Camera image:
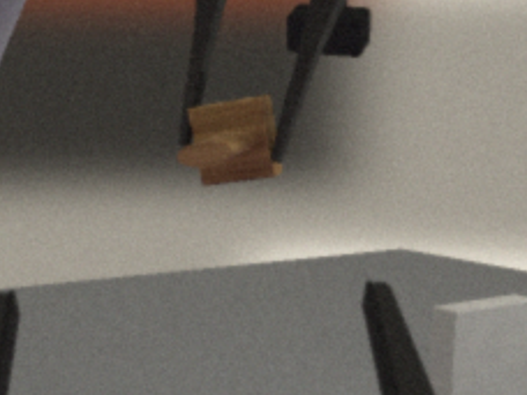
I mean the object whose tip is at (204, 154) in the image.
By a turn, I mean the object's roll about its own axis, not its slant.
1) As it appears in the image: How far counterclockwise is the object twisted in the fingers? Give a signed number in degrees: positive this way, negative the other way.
16

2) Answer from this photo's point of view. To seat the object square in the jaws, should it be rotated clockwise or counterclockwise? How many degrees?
clockwise, 16°

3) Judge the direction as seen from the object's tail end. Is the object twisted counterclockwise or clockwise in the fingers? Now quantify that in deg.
clockwise, 16°

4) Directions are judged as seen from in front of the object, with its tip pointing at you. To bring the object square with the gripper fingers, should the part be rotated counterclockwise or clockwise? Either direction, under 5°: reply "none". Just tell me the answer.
clockwise
